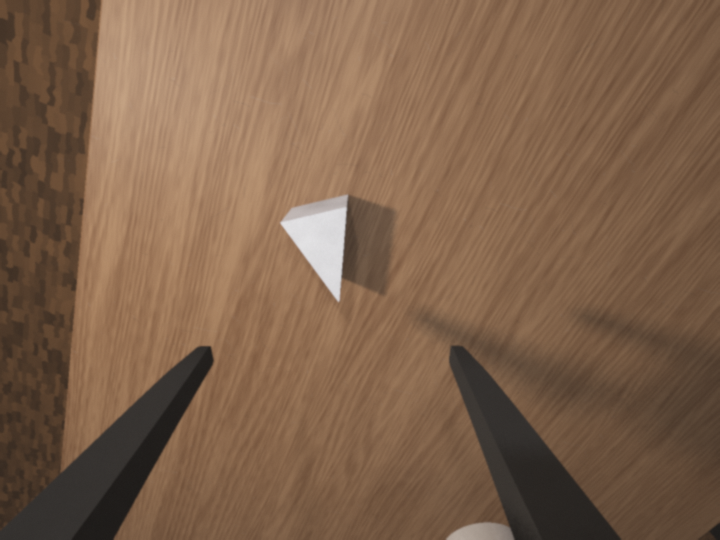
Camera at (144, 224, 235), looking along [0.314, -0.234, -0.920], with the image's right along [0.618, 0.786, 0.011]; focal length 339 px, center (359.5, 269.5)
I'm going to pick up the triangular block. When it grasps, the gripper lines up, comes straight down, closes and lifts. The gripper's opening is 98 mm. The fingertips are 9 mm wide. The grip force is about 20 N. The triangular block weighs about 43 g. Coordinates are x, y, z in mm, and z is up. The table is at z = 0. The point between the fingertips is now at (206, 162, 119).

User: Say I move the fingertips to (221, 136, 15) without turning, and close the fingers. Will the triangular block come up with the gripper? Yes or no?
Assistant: No
